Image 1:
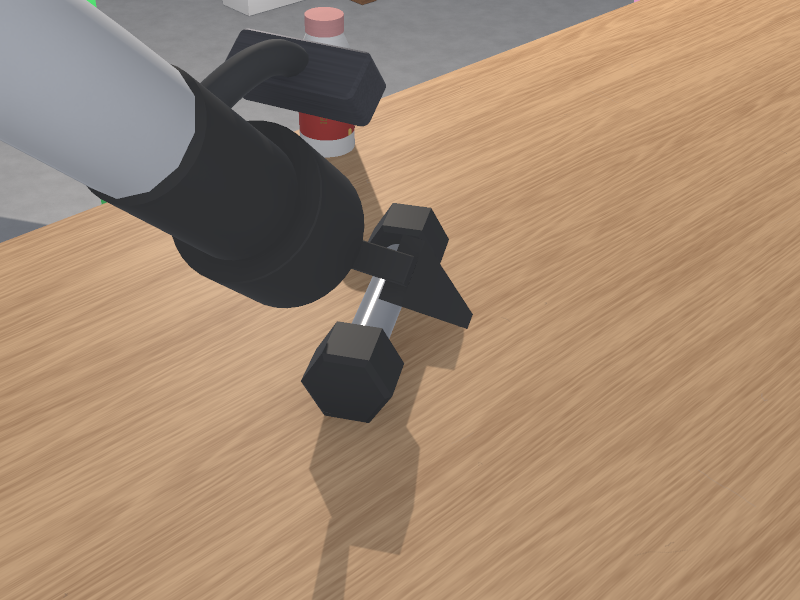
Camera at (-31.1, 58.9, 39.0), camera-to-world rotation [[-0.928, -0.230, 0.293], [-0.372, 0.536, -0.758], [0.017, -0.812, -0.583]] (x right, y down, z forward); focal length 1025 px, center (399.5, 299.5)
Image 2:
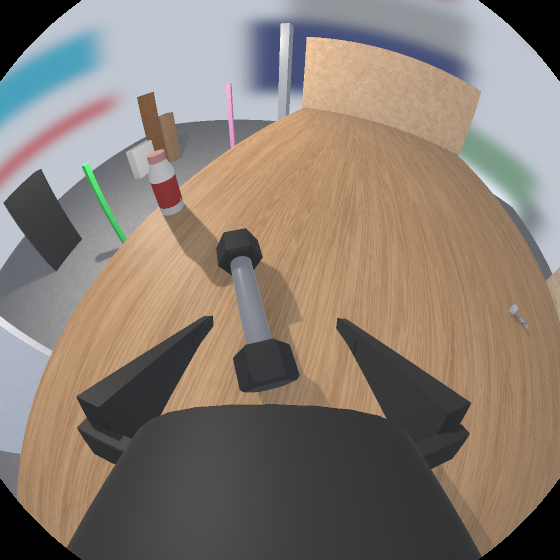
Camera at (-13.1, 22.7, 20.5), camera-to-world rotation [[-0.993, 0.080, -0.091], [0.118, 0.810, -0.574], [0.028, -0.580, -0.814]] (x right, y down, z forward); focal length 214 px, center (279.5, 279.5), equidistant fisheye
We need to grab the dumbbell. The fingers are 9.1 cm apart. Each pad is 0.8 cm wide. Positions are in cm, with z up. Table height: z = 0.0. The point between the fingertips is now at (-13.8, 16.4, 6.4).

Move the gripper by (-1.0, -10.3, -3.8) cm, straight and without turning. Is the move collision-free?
No.
